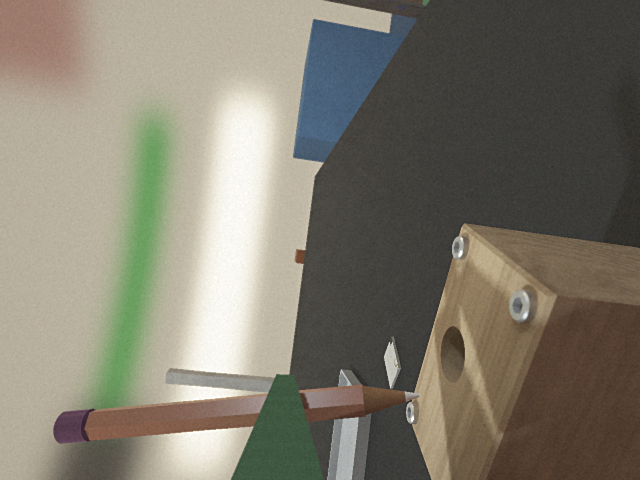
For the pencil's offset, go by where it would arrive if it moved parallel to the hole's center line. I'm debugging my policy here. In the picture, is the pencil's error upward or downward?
Downward

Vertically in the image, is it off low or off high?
Low

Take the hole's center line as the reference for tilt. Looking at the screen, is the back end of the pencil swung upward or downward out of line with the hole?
downward

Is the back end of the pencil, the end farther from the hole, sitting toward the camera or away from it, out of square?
Away from it
